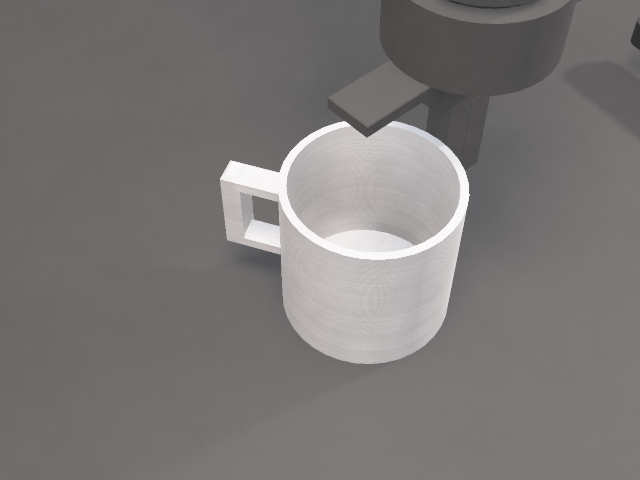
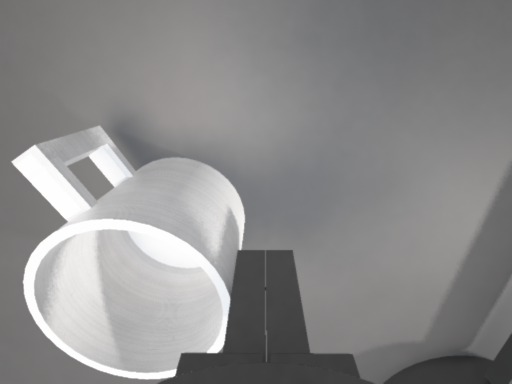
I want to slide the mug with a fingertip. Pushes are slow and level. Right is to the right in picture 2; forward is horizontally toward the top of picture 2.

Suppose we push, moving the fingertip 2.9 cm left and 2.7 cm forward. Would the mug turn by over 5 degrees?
Yes

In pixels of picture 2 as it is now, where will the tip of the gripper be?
[200, 207]

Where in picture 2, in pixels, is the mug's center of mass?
[159, 237]
